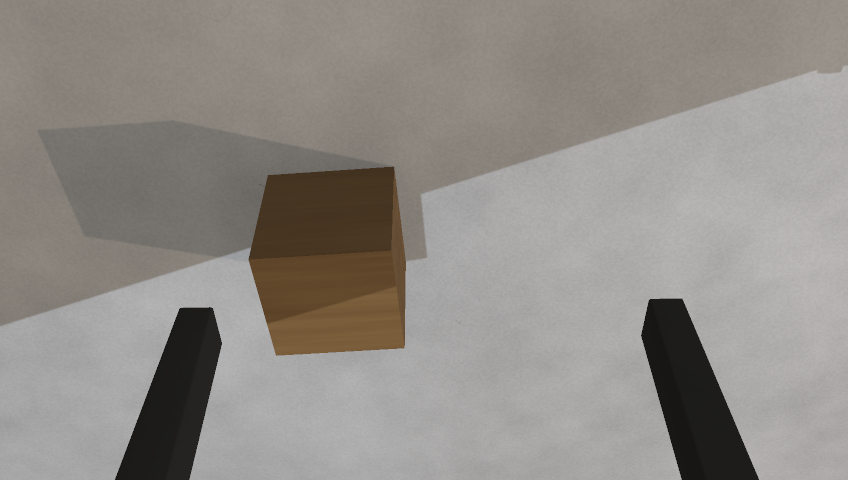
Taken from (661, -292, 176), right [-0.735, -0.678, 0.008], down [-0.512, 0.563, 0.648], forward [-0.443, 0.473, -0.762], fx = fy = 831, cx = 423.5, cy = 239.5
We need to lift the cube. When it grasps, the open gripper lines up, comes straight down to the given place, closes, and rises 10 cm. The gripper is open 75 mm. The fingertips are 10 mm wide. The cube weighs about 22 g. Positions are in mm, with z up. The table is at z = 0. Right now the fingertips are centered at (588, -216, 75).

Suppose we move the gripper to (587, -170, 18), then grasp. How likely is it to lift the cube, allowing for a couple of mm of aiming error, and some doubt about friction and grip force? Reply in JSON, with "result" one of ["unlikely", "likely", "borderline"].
{"result": "likely"}

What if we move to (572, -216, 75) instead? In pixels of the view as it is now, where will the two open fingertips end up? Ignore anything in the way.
(289, 365) and (697, 358)

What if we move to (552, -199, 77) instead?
(315, 457) and (686, 450)

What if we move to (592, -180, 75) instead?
(94, 410) and (481, 403)
